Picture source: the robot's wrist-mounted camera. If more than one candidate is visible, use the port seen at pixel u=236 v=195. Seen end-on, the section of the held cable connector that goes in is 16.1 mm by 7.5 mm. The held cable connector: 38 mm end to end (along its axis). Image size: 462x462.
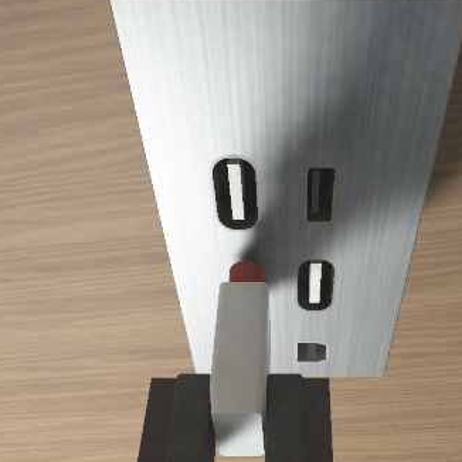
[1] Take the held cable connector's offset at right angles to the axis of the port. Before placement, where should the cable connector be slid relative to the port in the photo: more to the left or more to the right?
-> It should be slid more to the left.
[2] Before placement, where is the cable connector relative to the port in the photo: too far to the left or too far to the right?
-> It's too far to the right.
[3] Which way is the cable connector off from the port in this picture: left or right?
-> right
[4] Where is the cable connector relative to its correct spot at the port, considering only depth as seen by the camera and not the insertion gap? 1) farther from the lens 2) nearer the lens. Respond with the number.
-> 1
